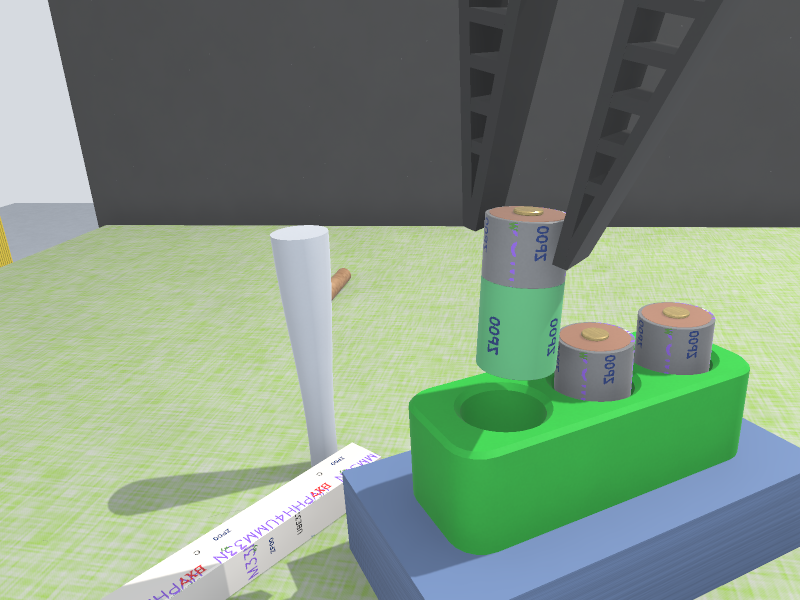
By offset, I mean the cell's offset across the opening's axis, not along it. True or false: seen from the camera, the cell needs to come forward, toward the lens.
True

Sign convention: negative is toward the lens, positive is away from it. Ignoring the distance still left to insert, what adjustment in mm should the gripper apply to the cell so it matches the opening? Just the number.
-6

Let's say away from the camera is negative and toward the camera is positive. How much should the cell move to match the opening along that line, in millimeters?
+6 mm

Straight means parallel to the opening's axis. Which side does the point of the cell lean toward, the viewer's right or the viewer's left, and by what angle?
The viewer's left, 4°

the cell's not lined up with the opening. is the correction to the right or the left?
to the left

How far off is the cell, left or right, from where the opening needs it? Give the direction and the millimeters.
4 mm right

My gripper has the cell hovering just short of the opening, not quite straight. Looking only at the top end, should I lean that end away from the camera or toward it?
Toward the camera.

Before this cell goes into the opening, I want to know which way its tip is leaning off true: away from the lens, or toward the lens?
Toward the lens
